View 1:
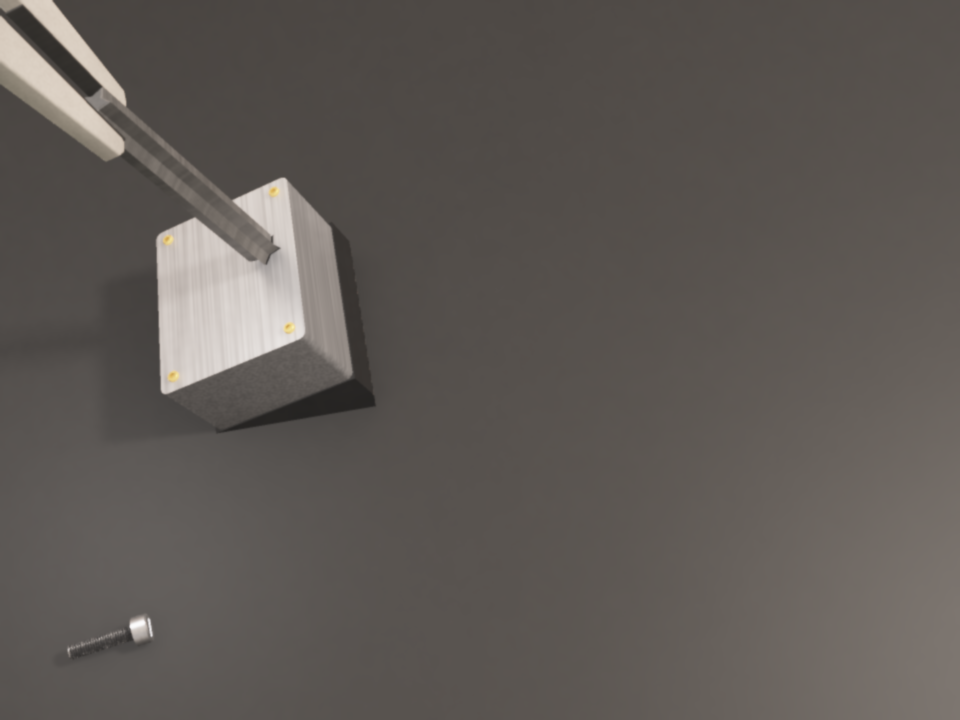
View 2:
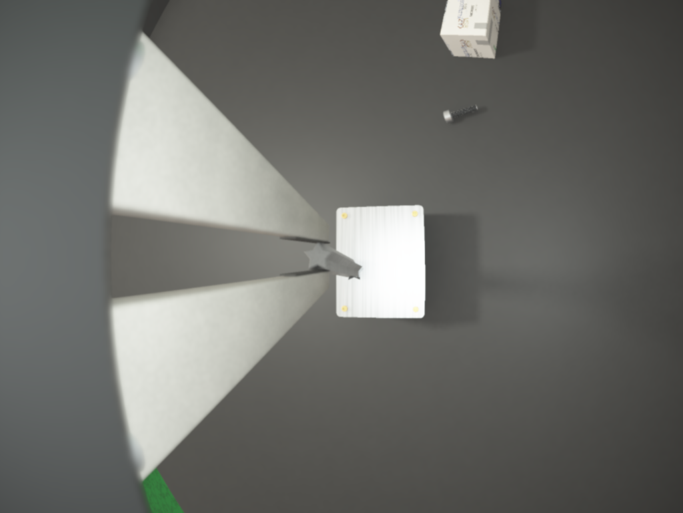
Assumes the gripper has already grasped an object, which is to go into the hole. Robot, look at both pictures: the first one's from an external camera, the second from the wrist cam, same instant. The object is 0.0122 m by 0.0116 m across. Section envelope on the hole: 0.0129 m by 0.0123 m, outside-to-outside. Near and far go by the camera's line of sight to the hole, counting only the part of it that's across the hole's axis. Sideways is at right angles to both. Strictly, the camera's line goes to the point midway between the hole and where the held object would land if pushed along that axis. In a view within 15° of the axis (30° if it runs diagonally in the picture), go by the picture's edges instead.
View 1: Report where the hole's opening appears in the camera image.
(265, 250)
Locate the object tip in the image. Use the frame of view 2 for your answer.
(353, 269)
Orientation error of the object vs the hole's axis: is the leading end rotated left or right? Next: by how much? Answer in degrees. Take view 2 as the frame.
left, 1 degree
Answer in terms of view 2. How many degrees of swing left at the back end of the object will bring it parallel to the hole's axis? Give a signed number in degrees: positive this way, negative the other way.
1
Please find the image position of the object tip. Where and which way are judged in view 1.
(263, 251)
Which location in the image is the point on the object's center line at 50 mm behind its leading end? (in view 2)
(337, 263)
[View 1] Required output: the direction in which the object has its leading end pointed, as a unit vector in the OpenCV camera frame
[0.38, 0.39, 0.84]
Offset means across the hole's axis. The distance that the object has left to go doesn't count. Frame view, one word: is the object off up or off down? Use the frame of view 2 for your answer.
up
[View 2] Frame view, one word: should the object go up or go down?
down
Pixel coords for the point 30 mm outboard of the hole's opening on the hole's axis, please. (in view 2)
(345, 271)
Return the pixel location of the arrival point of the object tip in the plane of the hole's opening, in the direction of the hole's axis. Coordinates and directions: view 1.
(266, 253)
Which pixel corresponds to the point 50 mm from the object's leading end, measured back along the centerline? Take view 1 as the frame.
(174, 175)
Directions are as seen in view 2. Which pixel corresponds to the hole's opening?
(354, 271)
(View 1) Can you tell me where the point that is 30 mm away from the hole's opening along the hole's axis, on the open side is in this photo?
(215, 203)
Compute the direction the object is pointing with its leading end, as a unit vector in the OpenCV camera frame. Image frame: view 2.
[0.20, 0.10, 0.98]
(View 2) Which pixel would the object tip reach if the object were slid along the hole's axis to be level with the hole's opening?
(353, 269)
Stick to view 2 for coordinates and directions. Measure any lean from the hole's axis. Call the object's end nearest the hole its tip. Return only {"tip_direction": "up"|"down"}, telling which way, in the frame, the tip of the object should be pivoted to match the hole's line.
{"tip_direction": "up"}
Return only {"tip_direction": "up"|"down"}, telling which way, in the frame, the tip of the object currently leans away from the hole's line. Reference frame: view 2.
{"tip_direction": "down"}
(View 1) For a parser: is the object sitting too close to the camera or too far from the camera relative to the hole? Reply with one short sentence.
It is too close to the camera.
